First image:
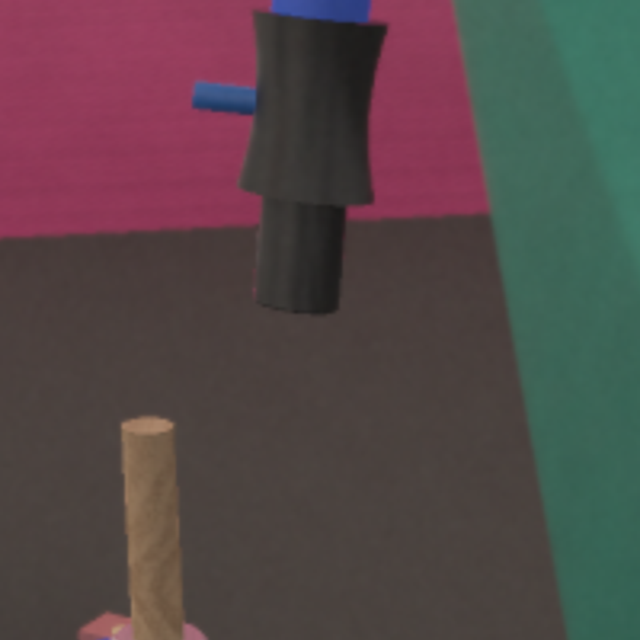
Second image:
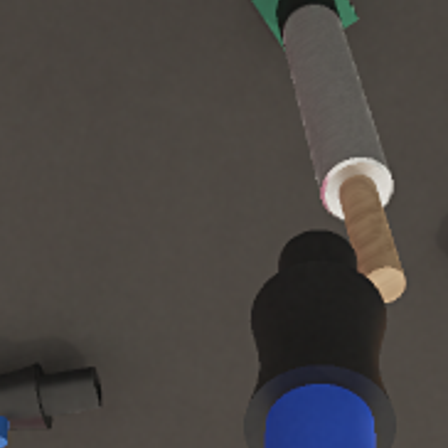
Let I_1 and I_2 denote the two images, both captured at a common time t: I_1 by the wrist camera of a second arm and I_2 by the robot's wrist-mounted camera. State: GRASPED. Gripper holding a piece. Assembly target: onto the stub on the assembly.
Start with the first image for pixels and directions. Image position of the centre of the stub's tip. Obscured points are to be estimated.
(147, 425)
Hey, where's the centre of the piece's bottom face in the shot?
(295, 305)
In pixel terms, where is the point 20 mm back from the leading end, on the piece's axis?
(309, 145)
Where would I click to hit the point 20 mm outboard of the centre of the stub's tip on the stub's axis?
(139, 267)
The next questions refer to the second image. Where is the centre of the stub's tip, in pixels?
(384, 285)
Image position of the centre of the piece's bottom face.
(318, 264)
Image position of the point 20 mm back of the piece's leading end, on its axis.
(318, 347)
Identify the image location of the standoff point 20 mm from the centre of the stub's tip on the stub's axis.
(407, 368)
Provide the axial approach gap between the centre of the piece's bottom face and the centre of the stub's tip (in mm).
15
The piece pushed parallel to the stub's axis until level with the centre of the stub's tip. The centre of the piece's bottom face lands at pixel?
(304, 205)
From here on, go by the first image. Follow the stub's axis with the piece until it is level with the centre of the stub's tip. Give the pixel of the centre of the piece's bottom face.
(301, 422)
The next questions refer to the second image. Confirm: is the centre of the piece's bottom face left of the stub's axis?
yes
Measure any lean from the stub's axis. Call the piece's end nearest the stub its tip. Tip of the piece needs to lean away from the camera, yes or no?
No
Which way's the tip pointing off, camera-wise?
Away from the camera.
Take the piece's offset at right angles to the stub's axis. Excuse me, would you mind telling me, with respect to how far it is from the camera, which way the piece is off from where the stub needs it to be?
Too near the camera
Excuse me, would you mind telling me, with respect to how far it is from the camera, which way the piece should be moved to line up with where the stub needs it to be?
Farther from the camera
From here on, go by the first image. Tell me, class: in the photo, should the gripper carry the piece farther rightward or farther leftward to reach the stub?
It should carry it farther leftward.
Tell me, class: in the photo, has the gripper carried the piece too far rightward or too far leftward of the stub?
It has carried it too far rightward.
